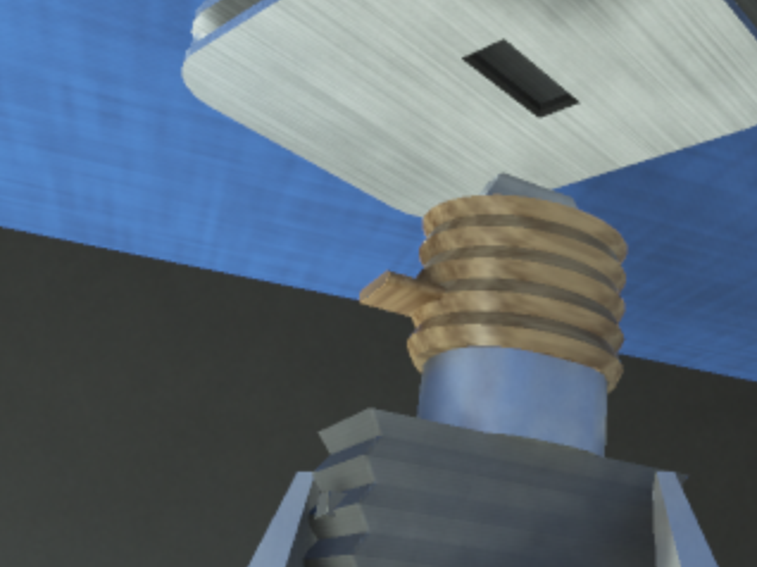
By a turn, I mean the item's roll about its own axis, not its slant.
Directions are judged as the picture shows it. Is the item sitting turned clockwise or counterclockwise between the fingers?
clockwise

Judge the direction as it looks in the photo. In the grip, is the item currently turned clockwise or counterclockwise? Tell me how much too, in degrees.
clockwise, 30°

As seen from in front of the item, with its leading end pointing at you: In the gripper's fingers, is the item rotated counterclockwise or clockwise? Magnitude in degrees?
counterclockwise, 30°

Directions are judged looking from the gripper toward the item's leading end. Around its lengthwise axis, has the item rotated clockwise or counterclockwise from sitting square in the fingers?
clockwise
